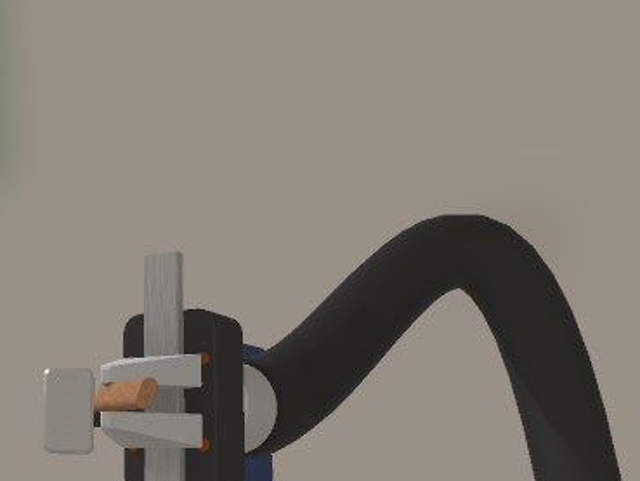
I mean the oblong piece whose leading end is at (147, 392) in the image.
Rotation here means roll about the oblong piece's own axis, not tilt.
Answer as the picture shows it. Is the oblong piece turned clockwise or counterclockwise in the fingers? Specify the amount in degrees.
Clockwise, 25.4 degrees

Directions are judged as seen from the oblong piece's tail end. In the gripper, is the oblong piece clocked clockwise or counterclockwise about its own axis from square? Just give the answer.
Counterclockwise

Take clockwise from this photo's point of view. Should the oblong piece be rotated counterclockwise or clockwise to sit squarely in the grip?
Counterclockwise
